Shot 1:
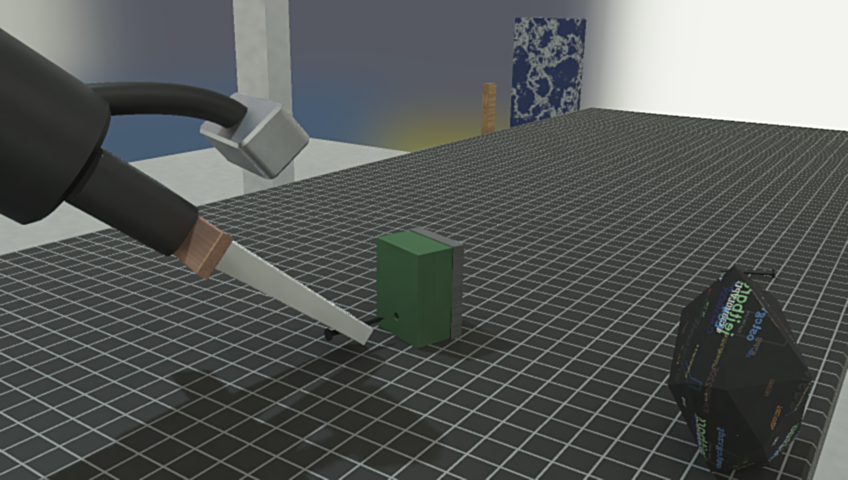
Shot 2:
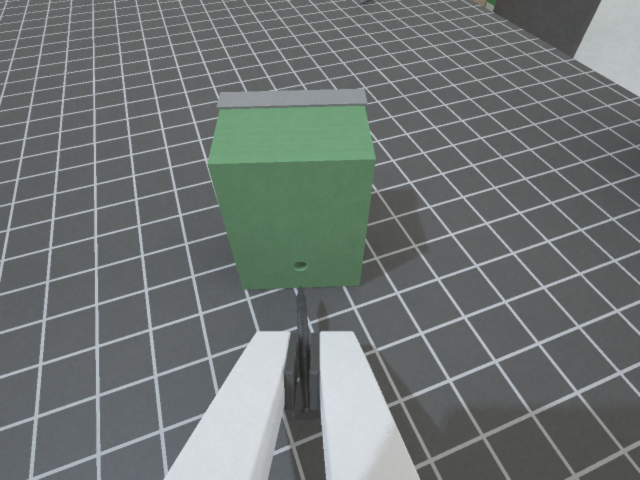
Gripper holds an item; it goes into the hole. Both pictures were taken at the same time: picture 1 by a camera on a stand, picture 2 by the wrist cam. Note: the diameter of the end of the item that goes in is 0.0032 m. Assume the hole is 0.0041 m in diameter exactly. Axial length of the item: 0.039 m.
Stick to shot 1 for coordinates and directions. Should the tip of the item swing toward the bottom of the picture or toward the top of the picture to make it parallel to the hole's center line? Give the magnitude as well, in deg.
1° down
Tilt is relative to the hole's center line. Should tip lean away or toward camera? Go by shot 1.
toward
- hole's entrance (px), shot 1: x=396, y=316
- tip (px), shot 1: x=384, y=317
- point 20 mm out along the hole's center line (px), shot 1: x=367, y=324
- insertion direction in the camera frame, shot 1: [0.80, -0.17, 0.58]
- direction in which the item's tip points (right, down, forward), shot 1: [0.77, -0.18, 0.61]
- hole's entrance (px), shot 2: x=300, y=266
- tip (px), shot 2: x=300, y=285
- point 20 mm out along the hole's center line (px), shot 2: x=300, y=321
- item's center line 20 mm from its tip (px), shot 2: x=303, y=346
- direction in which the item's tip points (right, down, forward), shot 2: [-0.08, -0.76, 0.64]
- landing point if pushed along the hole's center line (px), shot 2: x=300, y=264
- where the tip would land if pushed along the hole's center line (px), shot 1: x=396, y=314
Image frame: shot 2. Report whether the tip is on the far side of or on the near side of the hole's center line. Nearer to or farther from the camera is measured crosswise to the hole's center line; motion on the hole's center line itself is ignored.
near side
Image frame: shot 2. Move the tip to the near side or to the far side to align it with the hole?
far side
